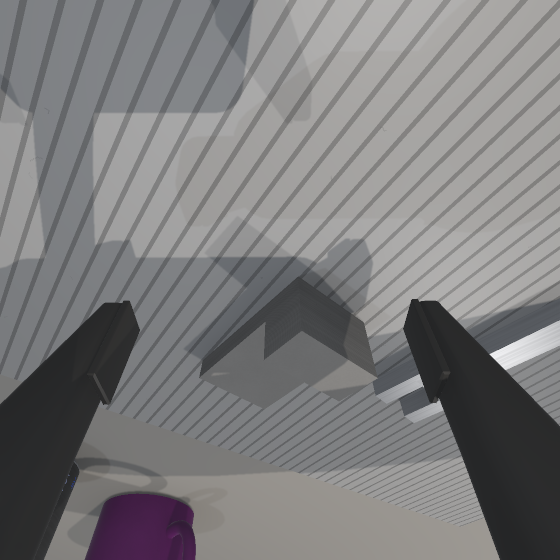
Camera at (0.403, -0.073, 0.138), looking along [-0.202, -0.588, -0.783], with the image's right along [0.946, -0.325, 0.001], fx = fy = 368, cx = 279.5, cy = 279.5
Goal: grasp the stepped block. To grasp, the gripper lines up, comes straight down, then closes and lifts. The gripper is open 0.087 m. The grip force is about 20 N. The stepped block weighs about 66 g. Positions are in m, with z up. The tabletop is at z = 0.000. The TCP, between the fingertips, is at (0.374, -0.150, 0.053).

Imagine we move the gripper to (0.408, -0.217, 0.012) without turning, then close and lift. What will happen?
A finger hits the stepped block on the way in.

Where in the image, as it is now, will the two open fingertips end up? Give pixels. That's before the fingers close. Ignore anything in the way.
(295, 334) and (471, 333)

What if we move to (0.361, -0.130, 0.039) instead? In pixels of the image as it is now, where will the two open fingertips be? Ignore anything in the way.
(82, 254) and (348, 252)

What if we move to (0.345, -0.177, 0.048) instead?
(115, 373) and (337, 371)
